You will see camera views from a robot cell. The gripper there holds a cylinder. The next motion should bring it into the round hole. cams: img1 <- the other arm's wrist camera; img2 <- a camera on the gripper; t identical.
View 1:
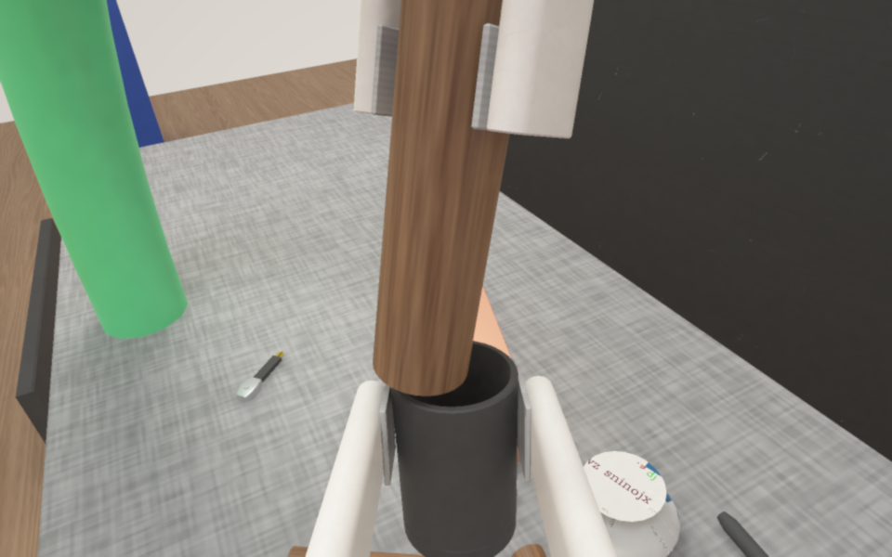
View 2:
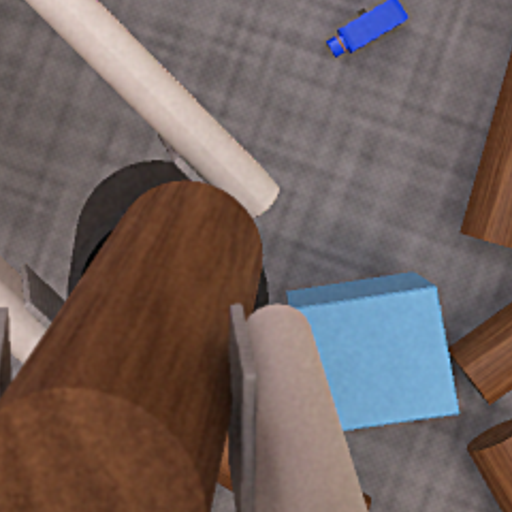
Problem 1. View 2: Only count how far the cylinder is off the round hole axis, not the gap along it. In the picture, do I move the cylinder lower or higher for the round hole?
Move it lower in the picture.
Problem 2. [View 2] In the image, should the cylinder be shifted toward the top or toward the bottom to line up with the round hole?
Toward the bottom
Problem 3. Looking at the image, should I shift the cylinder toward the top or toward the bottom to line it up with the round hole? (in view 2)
Shift it toward the bottom of the image.
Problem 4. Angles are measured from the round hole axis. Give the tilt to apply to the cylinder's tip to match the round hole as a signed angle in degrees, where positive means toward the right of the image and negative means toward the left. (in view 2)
-9°
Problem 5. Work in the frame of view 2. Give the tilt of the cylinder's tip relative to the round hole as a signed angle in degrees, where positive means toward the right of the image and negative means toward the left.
+9°
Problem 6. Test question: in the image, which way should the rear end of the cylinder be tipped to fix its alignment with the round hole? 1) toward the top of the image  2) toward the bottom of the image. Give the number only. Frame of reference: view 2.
1
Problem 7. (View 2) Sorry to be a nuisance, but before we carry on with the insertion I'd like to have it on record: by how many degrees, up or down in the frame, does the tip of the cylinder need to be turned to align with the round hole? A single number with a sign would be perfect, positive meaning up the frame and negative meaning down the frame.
-4°
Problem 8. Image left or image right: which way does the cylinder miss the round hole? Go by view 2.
Image right
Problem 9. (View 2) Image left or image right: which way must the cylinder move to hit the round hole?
Image left
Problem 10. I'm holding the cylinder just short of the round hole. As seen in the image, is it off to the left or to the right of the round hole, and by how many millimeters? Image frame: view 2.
To the right, 2.6 mm
